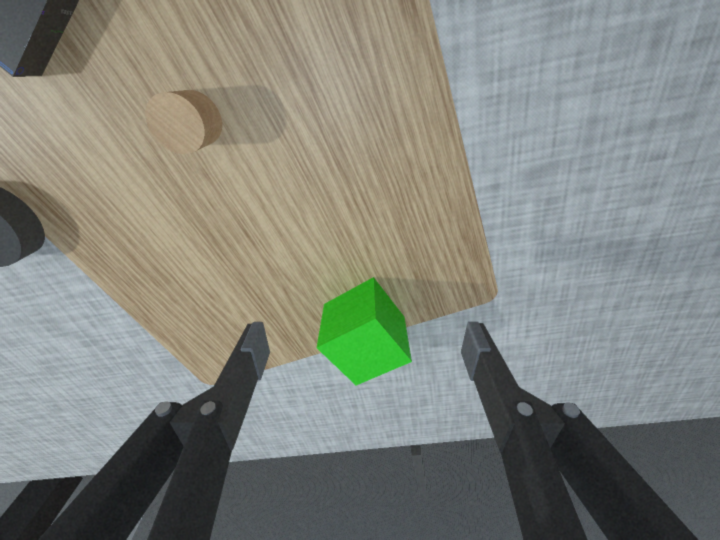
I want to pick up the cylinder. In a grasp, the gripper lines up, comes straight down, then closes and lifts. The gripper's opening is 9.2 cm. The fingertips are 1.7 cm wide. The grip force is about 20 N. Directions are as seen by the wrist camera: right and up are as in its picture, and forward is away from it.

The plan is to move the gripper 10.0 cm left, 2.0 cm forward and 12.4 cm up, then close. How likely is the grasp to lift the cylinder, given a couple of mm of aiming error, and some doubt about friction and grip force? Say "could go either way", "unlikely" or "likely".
likely

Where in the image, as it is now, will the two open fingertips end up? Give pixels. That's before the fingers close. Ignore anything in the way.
(91, 97) and (262, 95)

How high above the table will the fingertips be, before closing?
1.7 cm

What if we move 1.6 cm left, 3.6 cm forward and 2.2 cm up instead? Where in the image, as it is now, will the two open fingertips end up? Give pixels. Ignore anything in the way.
(257, 287) and (414, 286)

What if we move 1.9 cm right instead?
(306, 337) and (503, 337)

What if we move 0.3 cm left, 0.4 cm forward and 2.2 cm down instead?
(263, 381) and (453, 381)

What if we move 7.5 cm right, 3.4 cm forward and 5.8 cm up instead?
(413, 224) and (573, 223)
